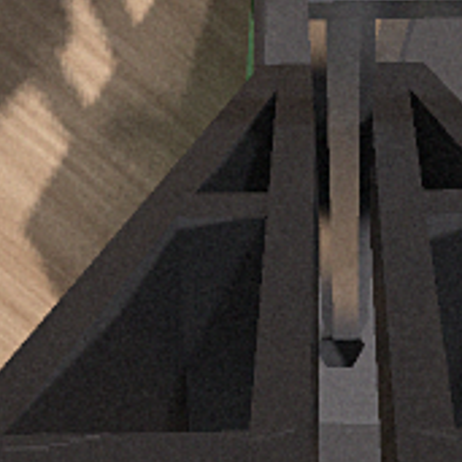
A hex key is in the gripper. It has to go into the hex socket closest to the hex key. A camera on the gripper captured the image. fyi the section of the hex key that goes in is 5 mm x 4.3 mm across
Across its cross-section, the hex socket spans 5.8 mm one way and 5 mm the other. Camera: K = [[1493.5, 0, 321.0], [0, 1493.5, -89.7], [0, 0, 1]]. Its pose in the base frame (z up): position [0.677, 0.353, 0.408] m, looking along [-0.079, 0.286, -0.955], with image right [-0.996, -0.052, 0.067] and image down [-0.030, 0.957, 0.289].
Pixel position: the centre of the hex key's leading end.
(345, 320)
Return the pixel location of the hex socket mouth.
(339, 344)
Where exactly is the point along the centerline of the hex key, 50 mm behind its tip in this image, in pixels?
(343, 84)
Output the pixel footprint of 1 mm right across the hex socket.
9.1
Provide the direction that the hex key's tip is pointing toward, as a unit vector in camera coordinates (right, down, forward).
[0.02, 0.60, 0.80]
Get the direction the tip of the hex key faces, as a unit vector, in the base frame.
[-0.10, 0.80, -0.59]
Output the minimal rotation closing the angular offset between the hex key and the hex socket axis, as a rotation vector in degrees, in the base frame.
[-1, -4, -5]
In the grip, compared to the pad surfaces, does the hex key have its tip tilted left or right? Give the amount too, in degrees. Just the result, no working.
0 degrees
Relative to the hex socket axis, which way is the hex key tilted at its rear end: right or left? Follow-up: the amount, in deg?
Left, 7 degrees
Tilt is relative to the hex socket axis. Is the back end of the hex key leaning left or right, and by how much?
Left, 7°
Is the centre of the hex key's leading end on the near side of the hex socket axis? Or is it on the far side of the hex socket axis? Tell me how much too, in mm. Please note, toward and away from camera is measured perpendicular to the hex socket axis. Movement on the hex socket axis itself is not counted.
Far side, 0.1 mm
